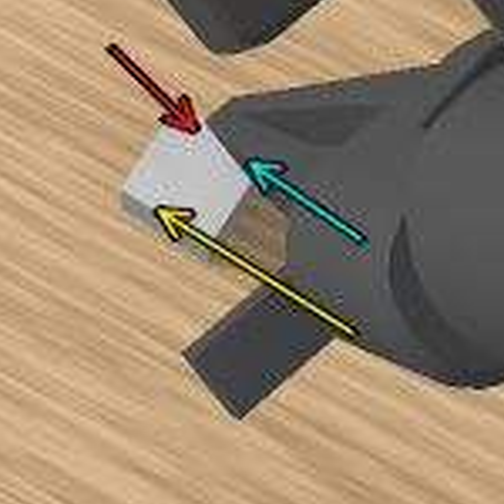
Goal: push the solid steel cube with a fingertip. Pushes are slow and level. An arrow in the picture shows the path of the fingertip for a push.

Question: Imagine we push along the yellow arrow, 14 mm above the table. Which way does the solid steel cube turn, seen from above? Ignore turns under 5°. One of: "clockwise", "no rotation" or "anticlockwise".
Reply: clockwise
